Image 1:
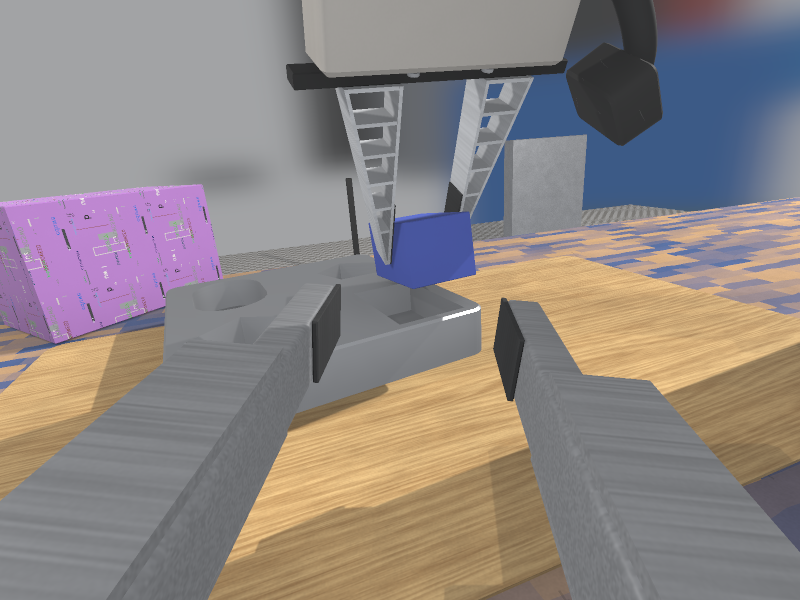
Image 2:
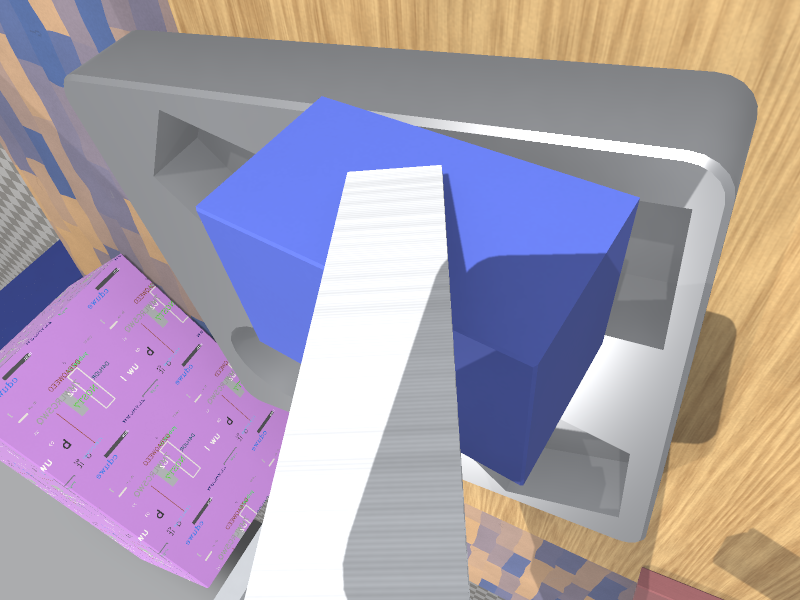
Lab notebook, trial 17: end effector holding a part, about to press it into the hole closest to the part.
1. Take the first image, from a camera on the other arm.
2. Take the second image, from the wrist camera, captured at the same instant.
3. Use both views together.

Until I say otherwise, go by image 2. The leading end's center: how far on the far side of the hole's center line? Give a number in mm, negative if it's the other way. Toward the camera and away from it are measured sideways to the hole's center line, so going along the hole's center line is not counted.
-11.6
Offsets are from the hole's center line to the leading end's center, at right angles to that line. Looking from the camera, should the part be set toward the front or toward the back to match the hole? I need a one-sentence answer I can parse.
It should be set toward the back.
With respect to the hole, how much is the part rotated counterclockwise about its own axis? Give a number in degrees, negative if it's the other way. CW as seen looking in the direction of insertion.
-5.8
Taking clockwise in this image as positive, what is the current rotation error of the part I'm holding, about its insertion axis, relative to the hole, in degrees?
+5.8°
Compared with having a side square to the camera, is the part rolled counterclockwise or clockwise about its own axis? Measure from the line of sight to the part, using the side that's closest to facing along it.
Counterclockwise
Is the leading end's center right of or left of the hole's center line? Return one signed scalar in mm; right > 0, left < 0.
-13.3
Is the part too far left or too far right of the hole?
left
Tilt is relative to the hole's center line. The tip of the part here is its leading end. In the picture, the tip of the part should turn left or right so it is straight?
left
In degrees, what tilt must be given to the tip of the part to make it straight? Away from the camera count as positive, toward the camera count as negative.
+4.2°
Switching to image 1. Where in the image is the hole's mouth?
(405, 300)
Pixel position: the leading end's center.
(422, 275)
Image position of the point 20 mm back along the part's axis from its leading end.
(417, 241)
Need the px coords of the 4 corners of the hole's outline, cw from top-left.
(354, 293), (409, 281), (464, 307), (399, 324)
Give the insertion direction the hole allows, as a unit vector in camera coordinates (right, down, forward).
[0.07, 0.94, 0.33]
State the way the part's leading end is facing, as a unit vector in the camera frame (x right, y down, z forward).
[0.15, 0.96, 0.24]
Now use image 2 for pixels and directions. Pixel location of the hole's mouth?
(523, 255)
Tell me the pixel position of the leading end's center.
(465, 220)
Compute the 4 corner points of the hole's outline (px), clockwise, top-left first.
(381, 159), (692, 209), (663, 350), (411, 285)
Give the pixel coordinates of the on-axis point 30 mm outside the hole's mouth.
(466, 363)
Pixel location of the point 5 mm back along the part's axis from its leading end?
(452, 237)
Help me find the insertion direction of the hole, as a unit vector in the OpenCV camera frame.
[0.46, -0.70, 0.55]
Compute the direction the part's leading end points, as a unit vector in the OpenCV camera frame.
[0.55, -0.69, 0.47]
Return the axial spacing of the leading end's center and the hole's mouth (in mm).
9.9 mm
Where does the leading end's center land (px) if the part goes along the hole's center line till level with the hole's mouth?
(486, 188)
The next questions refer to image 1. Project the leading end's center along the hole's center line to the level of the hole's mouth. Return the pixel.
(423, 291)
